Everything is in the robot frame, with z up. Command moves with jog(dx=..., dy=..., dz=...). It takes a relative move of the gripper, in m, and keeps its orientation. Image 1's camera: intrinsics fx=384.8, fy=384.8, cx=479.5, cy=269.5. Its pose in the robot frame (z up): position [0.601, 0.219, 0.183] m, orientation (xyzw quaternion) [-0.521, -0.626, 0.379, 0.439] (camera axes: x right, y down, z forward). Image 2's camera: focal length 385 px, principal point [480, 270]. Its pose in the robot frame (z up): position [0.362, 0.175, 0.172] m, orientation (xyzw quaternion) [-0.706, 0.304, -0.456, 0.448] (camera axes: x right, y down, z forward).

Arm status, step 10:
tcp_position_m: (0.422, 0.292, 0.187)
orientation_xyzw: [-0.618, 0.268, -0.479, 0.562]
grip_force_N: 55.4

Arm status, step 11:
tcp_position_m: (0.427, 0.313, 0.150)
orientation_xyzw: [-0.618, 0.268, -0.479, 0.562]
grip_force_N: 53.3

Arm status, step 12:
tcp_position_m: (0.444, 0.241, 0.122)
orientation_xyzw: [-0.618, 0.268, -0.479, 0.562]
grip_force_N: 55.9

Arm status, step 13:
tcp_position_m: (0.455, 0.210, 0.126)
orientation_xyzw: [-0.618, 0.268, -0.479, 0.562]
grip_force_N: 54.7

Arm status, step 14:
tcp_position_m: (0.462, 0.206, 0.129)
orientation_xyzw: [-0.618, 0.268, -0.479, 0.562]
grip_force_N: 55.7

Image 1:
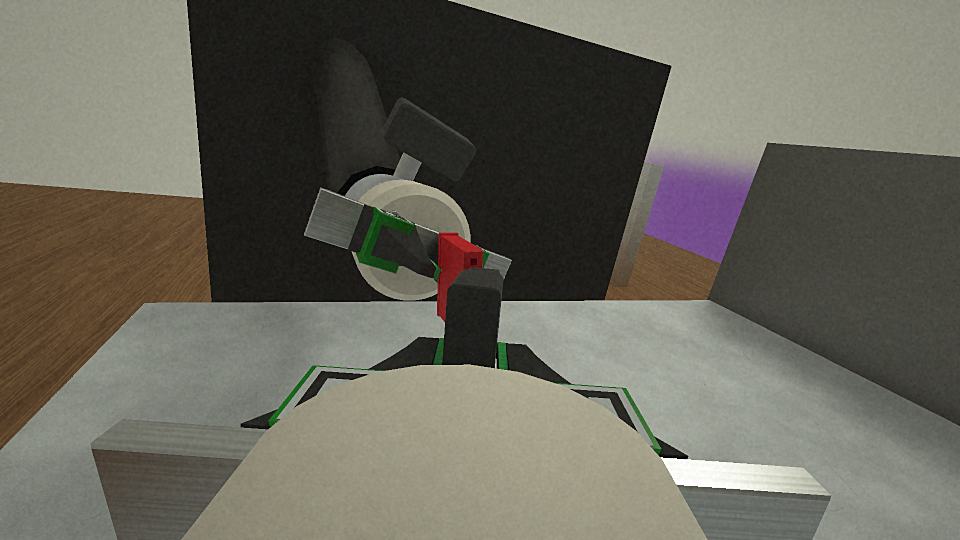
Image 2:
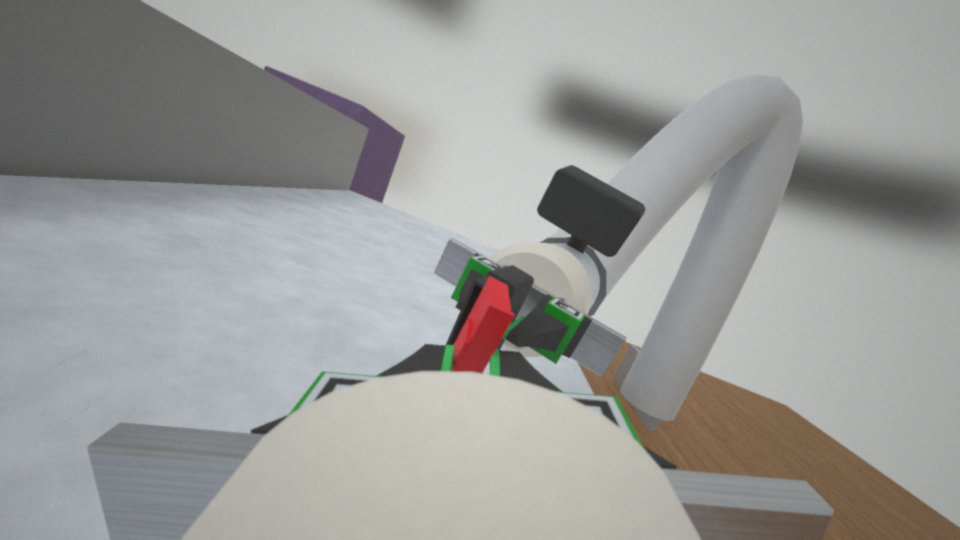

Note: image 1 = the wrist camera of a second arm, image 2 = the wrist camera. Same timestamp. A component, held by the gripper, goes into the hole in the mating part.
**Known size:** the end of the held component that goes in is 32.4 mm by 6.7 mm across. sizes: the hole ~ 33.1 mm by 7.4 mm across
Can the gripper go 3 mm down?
jog(dx=0.000, dy=0.000, dz=-0.003)

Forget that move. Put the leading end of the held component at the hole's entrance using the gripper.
jog(dx=0.004, dy=0.004, dz=-0.006)

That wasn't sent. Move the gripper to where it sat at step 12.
jog(dx=-0.018, dy=0.035, dz=-0.007)
